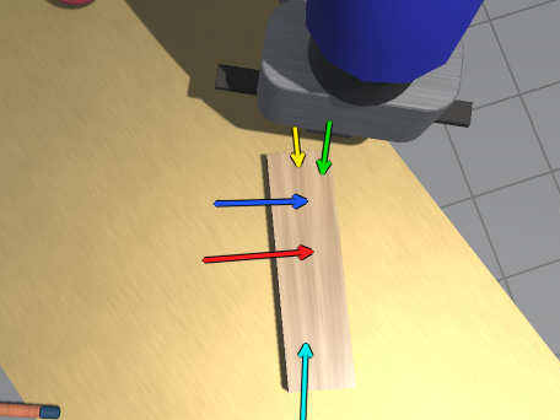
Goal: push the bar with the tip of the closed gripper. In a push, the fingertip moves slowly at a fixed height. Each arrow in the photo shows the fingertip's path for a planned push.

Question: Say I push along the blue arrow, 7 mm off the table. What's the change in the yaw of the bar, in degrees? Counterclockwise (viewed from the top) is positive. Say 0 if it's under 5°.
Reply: -24
